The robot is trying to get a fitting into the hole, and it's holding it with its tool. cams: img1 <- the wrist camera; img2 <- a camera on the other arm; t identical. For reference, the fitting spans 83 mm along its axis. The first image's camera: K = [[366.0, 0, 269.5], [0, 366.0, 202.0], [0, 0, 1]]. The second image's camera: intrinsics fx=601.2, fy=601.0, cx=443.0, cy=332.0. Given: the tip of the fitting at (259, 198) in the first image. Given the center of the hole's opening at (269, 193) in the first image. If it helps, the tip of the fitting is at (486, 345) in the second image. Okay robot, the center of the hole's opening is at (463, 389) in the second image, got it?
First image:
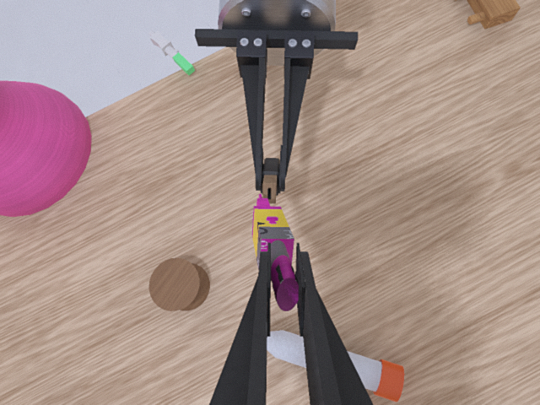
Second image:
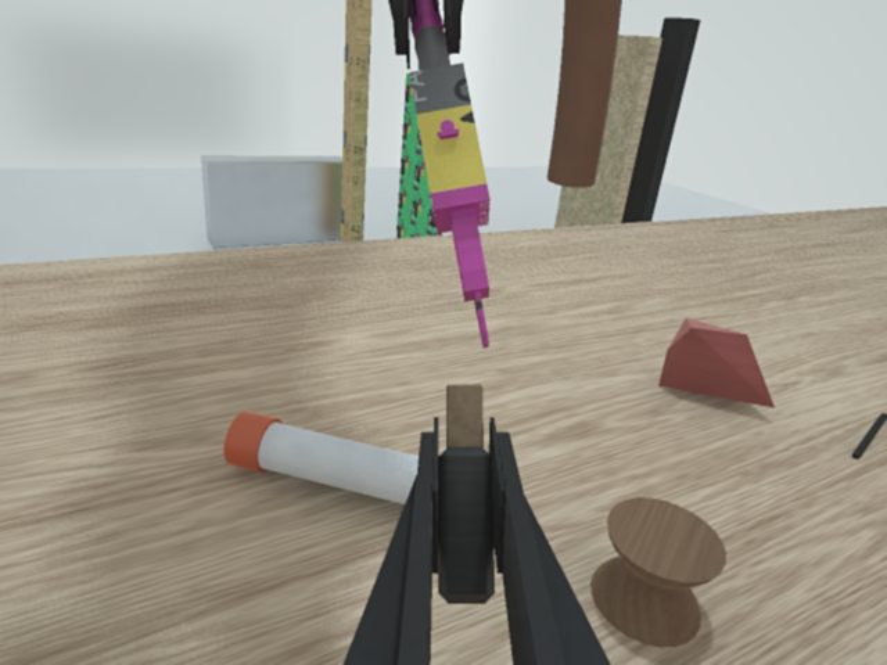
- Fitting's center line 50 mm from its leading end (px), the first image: (272, 243)
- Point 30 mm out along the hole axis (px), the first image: (266, 220)
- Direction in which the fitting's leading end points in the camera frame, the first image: [-0.13, -0.35, 0.93]
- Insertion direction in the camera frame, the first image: [0.04, -0.43, 0.90]
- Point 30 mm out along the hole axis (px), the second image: (462, 252)
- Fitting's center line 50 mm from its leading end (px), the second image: (445, 126)
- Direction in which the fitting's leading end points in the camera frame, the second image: [0.17, 0.97, -0.20]
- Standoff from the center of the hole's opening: 9 mm
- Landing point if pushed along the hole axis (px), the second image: (487, 388)
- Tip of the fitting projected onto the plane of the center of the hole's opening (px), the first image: (260, 191)
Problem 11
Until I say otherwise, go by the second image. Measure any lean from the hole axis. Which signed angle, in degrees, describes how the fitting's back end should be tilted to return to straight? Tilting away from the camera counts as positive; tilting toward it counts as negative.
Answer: +5°
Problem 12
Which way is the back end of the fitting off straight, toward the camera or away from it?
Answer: Toward the camera, by 5°.
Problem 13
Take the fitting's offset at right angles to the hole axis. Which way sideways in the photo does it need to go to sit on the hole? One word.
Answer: left
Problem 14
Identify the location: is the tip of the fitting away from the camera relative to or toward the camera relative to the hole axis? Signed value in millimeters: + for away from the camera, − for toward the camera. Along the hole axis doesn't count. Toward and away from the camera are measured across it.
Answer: -1
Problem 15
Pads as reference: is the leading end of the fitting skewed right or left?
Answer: Right
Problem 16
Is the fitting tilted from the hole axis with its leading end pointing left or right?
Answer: Right
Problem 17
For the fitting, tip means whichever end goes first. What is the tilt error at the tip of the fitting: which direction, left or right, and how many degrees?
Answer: Right, 9°
